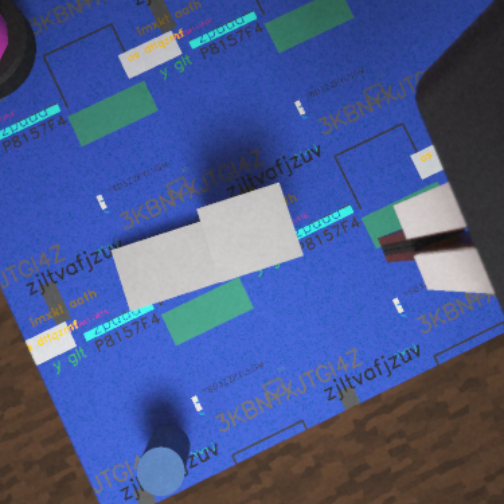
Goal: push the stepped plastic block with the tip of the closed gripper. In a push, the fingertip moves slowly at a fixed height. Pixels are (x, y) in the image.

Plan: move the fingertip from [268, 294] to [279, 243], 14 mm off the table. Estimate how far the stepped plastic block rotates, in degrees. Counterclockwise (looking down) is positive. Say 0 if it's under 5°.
24
